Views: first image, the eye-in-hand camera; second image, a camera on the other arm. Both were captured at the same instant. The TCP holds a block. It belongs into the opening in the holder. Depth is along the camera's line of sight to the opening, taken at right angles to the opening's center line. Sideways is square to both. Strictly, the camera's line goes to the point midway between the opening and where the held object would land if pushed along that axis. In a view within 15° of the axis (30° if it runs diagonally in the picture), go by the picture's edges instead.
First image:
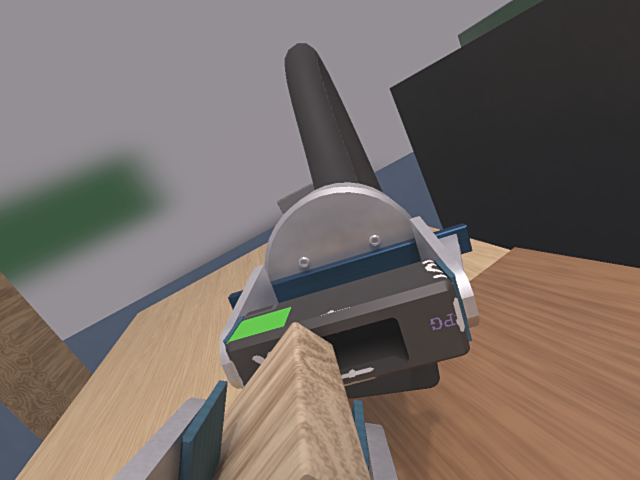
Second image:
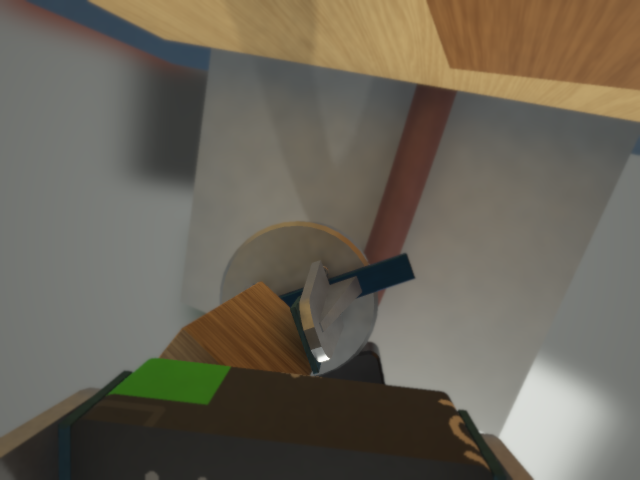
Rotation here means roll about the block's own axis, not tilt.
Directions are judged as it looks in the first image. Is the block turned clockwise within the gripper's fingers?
Yes
